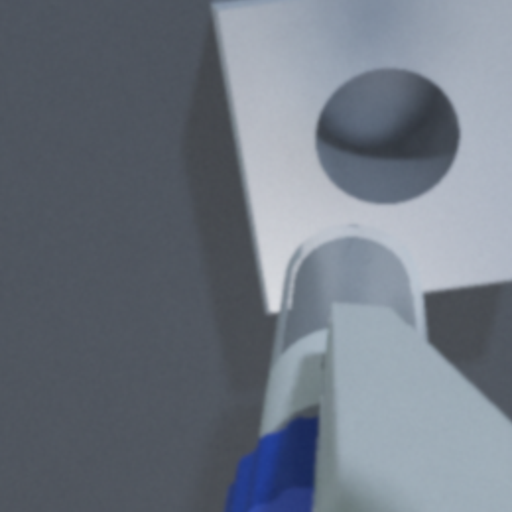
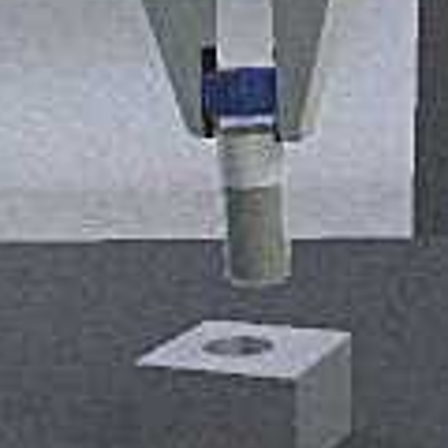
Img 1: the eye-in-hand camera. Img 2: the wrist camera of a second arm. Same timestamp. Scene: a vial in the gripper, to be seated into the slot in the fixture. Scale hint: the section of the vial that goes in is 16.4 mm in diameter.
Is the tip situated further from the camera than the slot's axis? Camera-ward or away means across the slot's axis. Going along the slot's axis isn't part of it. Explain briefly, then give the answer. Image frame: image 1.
Image 1: tip at (352, 282), slot at (387, 138)
Image 2: tip at (258, 277), slot at (238, 346)
Let g be the gap along the axis, d the offset away from image 1's camera, and s the offset to the right in image 1
s ≈ -7.7 mm
In image 1 it looks 15.7 mm out along the axis: 0.36 g + 0.93 d + 0.07 s = 15.7
In image 2 it looks 17.5 mm out along the axis: 0.96 g - 0.1 d + 0.26 s = 17.5
Solving: g = 21.3 mm, d = 9.2 mm
Answer: yes
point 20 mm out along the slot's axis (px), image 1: (402, 197)
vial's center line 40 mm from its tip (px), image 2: (248, 115)
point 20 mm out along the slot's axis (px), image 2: (236, 274)
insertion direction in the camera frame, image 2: [0.03, 0.92, 0.40]
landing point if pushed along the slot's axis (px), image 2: (260, 356)
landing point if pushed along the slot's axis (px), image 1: (343, 209)
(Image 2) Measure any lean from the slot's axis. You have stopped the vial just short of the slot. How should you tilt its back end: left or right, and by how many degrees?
Right, 2°
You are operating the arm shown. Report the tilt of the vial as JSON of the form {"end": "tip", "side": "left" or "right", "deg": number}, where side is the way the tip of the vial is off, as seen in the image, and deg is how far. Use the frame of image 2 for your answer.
{"end": "tip", "side": "right", "deg": 2}
